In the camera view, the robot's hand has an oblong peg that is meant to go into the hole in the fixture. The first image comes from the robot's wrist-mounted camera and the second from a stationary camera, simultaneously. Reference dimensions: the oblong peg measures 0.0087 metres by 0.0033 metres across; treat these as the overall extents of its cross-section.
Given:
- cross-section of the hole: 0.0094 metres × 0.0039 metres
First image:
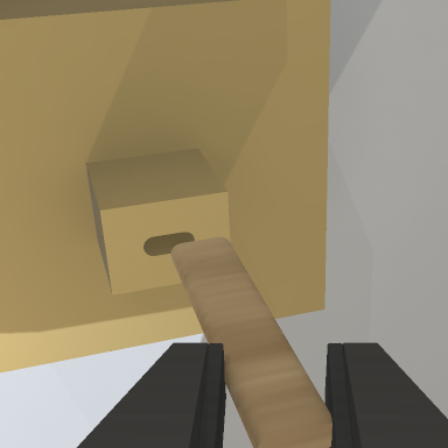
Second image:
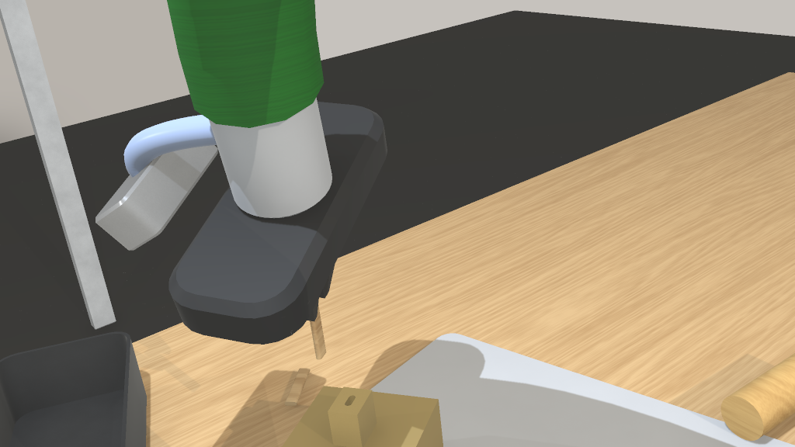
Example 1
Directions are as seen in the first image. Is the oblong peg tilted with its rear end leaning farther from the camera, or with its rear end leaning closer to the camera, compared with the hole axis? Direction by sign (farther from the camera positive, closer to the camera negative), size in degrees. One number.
0

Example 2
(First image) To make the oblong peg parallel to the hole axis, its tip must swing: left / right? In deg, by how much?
0°

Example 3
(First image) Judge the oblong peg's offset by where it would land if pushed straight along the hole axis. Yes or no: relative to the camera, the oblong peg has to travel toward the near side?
No

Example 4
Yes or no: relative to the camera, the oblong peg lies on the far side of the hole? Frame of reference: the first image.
No
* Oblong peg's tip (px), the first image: (200, 250)
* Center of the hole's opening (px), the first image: (169, 243)
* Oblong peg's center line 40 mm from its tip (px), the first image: (293, 431)
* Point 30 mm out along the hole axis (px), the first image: (209, 333)
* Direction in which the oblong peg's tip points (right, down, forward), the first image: [-0.31, -0.48, 0.82]
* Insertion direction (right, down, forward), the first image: [-0.31, -0.48, 0.82]
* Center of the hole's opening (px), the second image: (350, 400)
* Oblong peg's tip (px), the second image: (321, 355)
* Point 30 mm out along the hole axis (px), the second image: (342, 354)
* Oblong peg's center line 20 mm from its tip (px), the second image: (315, 323)
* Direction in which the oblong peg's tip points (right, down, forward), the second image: [0.11, 0.91, 0.40]
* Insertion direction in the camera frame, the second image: [0.11, 0.91, 0.40]
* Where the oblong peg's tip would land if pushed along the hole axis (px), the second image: (328, 397)
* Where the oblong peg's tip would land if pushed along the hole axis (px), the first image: (163, 177)

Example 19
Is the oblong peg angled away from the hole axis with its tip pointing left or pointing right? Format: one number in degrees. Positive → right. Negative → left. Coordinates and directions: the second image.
0
